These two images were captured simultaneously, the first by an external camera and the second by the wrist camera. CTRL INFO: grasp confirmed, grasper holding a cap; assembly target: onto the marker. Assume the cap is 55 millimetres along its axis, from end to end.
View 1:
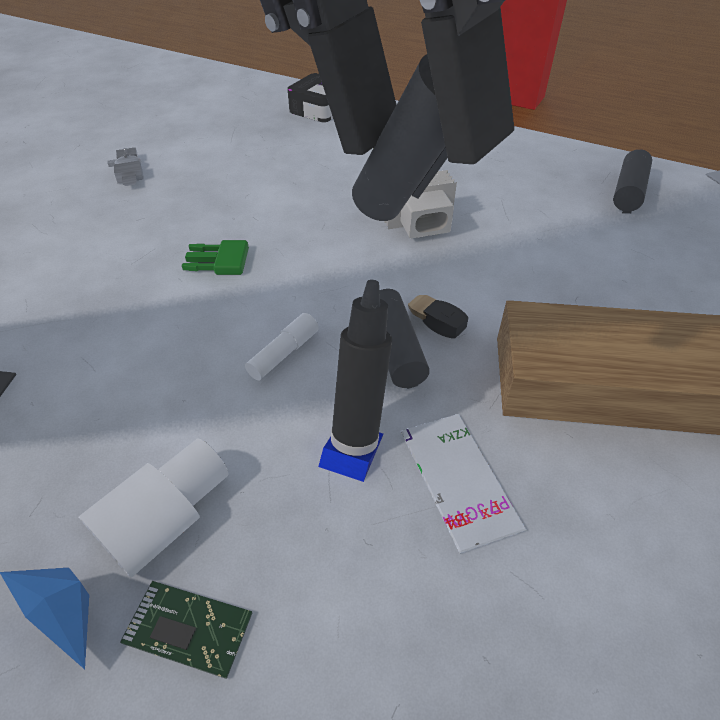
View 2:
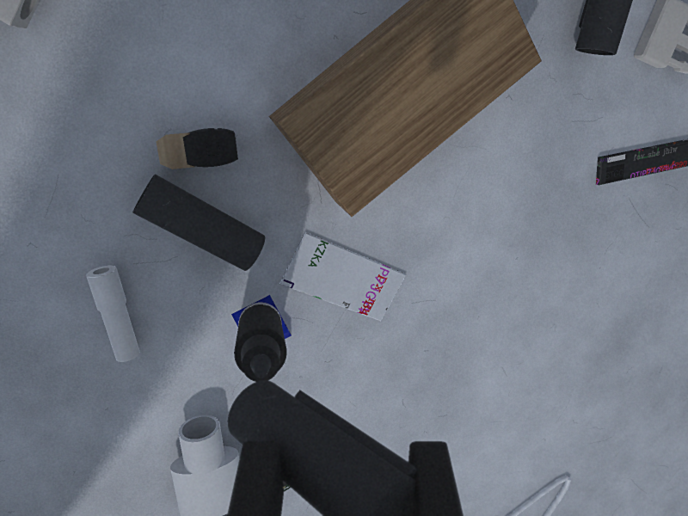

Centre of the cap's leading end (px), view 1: [376, 198]
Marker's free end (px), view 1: [373, 282]
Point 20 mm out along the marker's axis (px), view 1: [378, 232]
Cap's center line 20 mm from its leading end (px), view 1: [399, 162]
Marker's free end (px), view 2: [260, 372]
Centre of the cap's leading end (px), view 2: [254, 409]
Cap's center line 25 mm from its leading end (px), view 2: [308, 451]
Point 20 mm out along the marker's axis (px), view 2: [261, 391]
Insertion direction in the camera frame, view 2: [-0.16, -0.10, 0.98]
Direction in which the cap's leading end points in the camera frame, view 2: [-0.69, -0.25, 0.67]
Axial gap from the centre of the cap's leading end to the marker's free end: 32.2 mm
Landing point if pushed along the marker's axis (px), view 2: [255, 375]
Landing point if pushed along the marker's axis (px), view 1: [367, 280]
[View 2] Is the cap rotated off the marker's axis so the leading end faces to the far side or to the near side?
Near side
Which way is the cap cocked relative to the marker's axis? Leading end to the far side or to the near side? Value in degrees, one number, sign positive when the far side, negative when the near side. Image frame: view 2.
-12
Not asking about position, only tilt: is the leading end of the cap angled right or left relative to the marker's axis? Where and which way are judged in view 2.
Left
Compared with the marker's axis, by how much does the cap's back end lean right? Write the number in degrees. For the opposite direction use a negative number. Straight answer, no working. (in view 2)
35
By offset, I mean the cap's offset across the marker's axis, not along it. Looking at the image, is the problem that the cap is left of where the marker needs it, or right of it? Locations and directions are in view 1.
It's left of it.
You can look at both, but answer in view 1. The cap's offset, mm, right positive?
-2.2 mm
